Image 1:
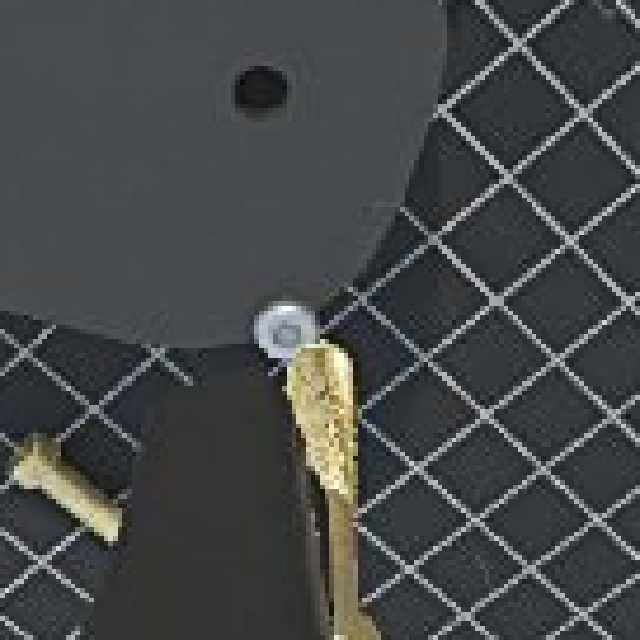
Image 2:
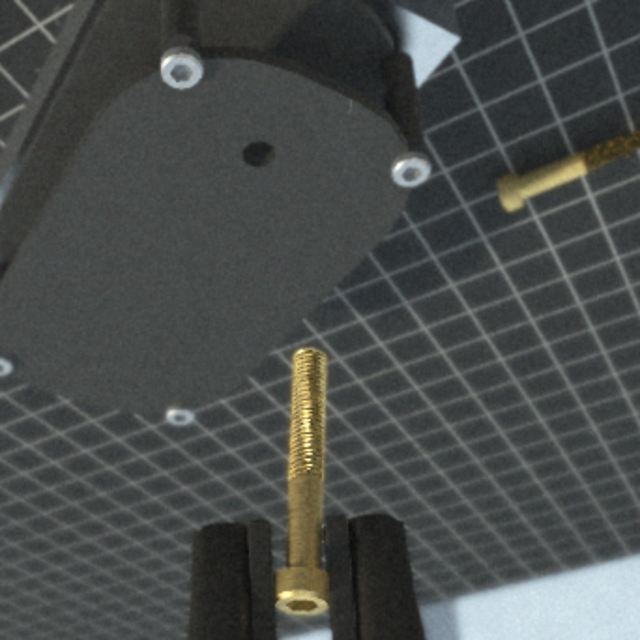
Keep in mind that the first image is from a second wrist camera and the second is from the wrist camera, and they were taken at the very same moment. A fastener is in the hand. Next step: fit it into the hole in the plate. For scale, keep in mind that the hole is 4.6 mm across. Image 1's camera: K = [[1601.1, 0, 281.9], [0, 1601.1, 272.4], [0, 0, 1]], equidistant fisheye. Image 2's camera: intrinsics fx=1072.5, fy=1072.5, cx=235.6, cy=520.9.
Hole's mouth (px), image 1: (261, 93)
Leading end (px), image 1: (320, 369)
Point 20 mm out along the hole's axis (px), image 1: (257, 202)
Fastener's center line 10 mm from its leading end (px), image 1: (318, 452)
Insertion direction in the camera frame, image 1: [0.00, -0.47, 0.88]
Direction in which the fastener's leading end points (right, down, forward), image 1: [0.03, -0.39, 0.92]
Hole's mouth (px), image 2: (258, 154)
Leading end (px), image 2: (310, 357)
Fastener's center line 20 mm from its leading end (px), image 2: (305, 509)
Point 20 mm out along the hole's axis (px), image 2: (265, 271)
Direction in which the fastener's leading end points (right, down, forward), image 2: [0.06, -0.89, 0.44]
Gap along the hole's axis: 35.5 mm
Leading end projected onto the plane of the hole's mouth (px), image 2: (293, 136)
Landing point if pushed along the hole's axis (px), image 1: (310, 136)

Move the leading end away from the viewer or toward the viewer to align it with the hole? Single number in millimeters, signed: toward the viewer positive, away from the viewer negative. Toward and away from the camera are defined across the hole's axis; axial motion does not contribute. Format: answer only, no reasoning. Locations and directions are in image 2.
-2.6

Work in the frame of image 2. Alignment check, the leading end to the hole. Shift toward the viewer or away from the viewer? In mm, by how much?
2.6 mm away

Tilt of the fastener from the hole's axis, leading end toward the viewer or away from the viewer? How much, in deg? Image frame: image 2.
0°

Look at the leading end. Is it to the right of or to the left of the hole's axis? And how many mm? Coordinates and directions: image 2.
4.7 mm right

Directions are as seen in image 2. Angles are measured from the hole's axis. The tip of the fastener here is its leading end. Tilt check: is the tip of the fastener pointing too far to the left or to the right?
right

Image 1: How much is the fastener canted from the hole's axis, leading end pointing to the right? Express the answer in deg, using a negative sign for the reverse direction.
2
